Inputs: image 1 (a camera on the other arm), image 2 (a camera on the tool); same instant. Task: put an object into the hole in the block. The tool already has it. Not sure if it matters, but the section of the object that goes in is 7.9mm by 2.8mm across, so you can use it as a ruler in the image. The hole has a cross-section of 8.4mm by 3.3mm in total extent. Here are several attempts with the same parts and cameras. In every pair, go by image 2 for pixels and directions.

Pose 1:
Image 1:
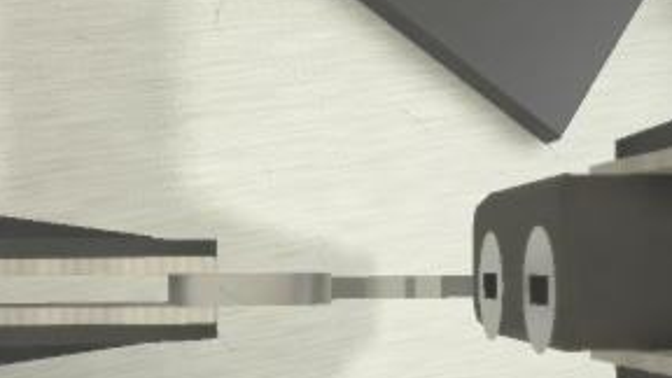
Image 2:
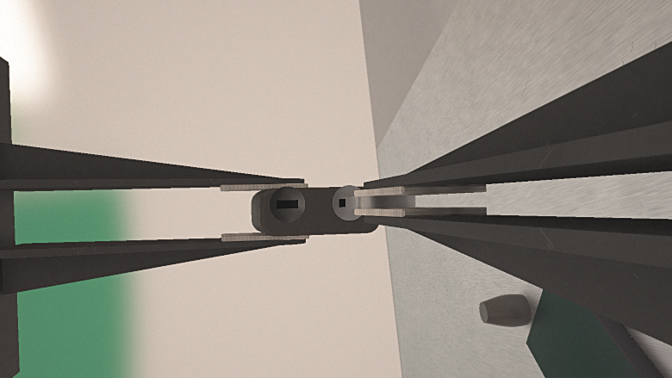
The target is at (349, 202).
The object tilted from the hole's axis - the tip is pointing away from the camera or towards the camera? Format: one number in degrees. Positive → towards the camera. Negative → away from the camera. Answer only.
0.0
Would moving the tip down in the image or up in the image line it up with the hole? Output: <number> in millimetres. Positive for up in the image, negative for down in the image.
0.0
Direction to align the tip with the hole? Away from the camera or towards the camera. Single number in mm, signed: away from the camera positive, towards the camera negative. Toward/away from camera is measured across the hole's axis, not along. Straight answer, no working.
0.0
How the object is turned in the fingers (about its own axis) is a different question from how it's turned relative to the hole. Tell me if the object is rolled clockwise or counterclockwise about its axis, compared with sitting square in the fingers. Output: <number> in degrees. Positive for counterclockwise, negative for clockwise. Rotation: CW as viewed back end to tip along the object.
0.0

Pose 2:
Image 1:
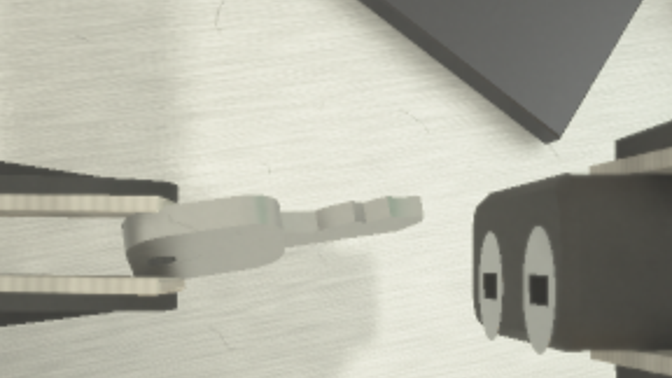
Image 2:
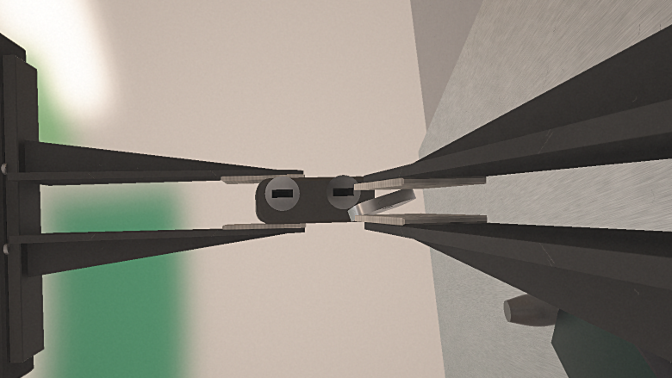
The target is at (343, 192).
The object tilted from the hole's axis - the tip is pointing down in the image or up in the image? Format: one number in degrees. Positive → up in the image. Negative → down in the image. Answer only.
-8.2
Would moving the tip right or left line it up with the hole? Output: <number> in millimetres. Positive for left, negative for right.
5.0
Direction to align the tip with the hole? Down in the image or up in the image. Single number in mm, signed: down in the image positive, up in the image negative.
-10.0
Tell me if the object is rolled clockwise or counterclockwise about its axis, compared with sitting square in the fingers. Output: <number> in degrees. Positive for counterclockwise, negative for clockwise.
16.4

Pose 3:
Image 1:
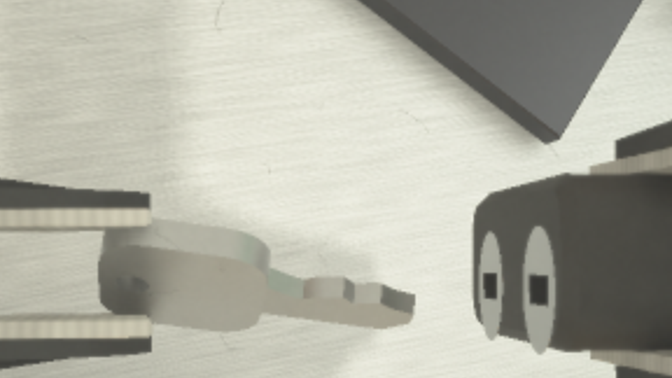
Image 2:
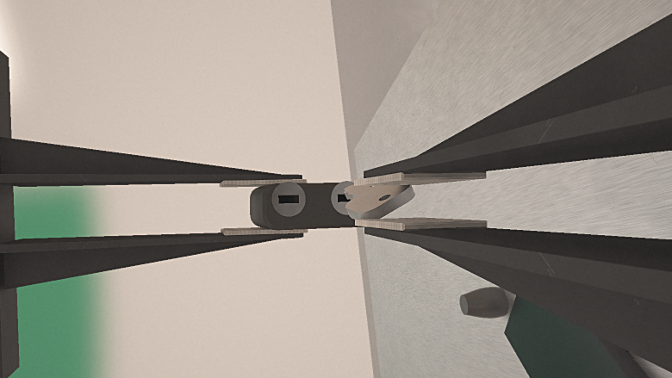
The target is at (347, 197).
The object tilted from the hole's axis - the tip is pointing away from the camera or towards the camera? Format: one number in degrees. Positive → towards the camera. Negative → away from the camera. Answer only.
-1.1
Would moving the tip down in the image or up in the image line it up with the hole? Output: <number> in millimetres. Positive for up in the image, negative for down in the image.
-2.8
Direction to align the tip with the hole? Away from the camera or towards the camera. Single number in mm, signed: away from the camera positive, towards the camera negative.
3.9
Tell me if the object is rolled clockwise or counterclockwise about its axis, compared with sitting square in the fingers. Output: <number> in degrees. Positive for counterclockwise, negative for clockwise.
28.5

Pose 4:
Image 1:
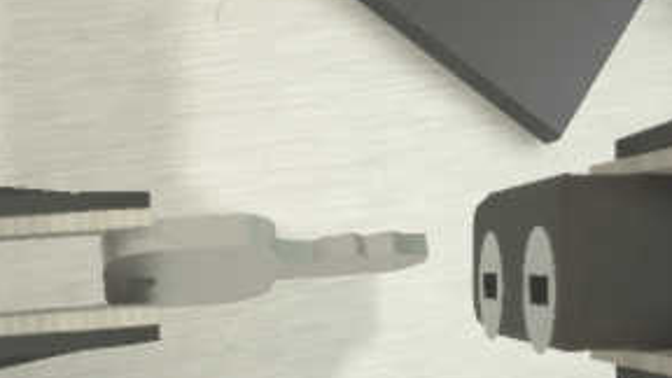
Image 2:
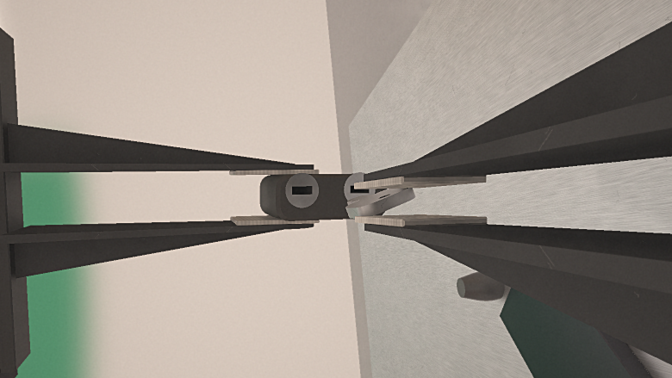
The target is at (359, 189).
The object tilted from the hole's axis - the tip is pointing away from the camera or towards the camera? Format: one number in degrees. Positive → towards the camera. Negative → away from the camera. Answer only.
-5.3
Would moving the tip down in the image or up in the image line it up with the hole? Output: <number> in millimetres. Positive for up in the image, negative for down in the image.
5.6
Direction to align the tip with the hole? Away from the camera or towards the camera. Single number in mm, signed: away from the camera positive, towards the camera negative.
7.4
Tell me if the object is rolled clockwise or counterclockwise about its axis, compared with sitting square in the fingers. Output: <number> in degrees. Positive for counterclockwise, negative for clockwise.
20.3
